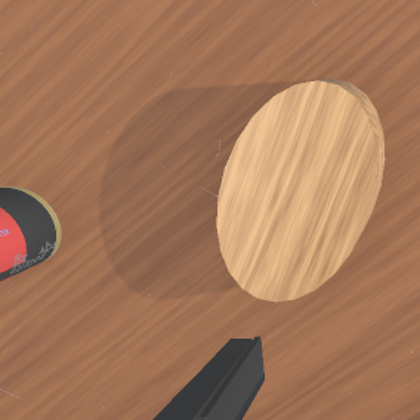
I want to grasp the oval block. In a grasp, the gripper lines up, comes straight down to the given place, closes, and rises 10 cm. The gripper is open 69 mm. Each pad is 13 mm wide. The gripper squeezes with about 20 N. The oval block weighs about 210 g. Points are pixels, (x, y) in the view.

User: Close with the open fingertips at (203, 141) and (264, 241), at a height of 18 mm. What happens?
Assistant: A finger hits the oval block on the way in.
